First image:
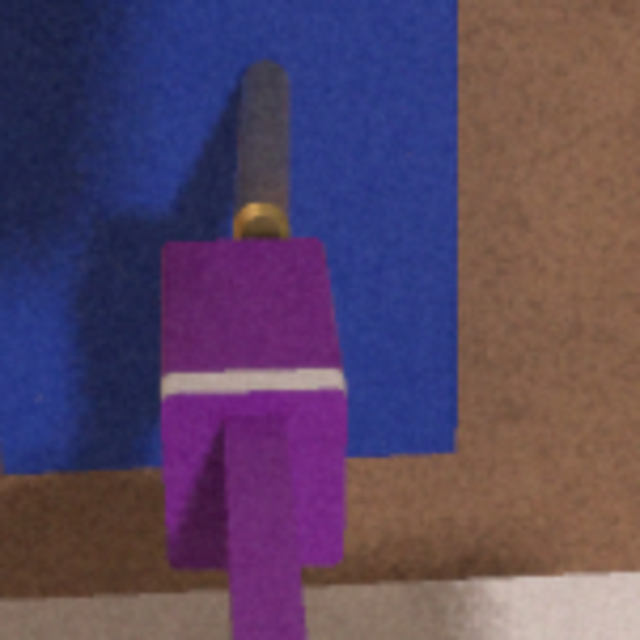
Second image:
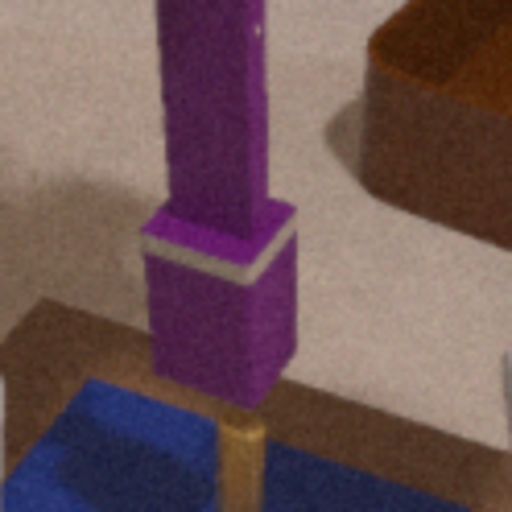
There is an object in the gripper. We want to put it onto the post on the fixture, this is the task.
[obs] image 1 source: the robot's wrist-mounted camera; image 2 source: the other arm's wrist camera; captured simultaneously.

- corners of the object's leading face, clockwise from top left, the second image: (200, 314), (300, 349), (253, 412), (150, 374)
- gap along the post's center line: 8 mm
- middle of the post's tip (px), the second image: (241, 421)
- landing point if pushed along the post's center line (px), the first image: (245, 280)
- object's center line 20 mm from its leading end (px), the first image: (253, 459)
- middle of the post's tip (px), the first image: (261, 245)
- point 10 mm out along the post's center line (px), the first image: (260, 300)
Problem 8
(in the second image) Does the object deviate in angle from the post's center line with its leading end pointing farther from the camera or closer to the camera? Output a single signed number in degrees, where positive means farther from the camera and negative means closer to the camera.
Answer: 2
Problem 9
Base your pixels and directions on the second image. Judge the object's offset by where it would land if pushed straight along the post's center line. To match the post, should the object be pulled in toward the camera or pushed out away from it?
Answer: Pulled in
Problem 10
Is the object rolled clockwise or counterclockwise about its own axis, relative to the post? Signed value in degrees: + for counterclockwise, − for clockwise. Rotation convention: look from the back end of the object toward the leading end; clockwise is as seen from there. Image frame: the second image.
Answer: -3
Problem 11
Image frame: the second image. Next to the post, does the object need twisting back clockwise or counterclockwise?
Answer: counterclockwise
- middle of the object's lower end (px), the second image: (225, 362)
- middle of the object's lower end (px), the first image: (243, 323)
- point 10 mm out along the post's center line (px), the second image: (243, 362)
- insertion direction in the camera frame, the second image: [-0.02, 0.70, 0.71]
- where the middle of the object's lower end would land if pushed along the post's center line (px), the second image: (225, 406)
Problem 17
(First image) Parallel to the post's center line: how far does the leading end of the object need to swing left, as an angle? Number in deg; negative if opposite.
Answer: -3
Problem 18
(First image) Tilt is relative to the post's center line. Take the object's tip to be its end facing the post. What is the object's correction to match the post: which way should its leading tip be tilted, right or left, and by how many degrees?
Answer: Right, 3 degrees
